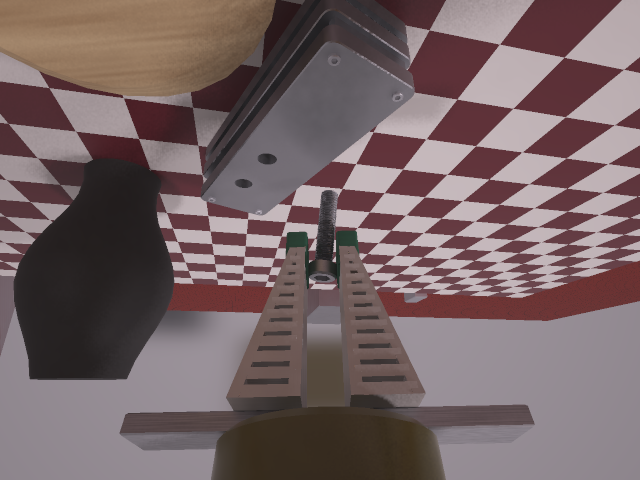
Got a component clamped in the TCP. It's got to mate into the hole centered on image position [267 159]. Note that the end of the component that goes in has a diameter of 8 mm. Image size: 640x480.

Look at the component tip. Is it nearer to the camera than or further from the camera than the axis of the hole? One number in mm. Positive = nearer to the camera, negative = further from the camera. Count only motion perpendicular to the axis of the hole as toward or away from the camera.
-9.8

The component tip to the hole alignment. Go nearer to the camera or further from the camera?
nearer

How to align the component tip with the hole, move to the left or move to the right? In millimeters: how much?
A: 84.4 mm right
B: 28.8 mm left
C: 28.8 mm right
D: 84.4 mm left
B

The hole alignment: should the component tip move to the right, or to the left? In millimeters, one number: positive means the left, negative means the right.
+28.8

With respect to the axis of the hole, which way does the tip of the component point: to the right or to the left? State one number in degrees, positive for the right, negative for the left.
+6

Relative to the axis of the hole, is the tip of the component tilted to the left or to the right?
right

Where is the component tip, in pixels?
(329, 194)

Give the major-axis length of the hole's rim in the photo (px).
20 px

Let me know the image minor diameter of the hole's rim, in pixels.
11 px

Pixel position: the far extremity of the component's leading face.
(328, 198)

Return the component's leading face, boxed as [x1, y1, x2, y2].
[321, 189, 337, 198]

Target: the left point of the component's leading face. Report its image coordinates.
(321, 193)

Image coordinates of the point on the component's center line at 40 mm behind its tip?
(322, 274)

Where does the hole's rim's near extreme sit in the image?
(266, 153)

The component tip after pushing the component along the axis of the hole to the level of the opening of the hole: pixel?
(329, 172)

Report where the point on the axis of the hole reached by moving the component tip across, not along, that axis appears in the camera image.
(266, 182)

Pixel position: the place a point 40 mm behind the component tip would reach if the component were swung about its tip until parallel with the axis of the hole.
(331, 276)
